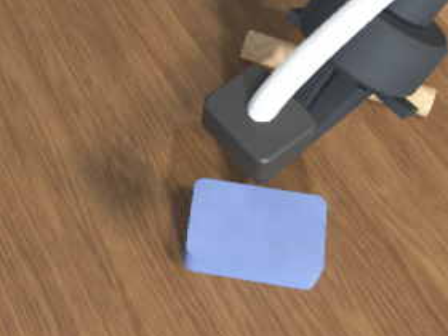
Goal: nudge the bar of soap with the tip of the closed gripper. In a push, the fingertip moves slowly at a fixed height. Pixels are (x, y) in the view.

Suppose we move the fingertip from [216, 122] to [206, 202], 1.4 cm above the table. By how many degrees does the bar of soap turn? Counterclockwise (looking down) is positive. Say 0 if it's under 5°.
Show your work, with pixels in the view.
In the view, it goes mostly down.
The center of mass is at [254, 233].
The push's line passes left of the center of mass.
Pushing down, left of the center of mass, turns it counterclockwise.
Answer: 14
